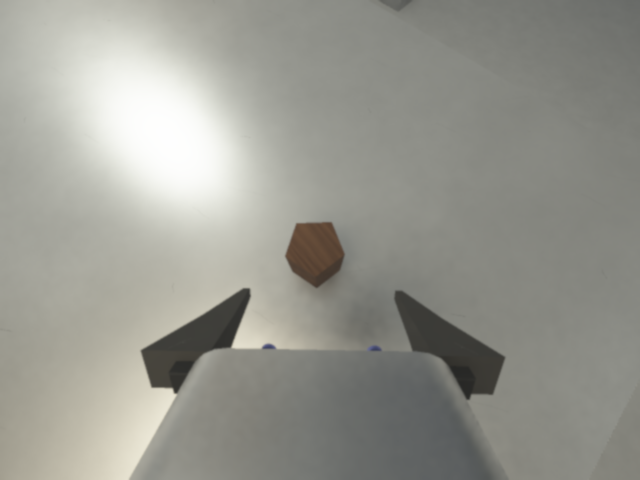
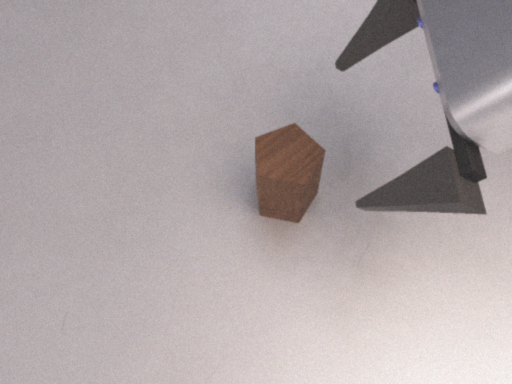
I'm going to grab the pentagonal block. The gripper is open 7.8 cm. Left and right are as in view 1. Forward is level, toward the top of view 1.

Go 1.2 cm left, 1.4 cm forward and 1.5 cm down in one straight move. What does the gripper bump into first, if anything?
Nothing
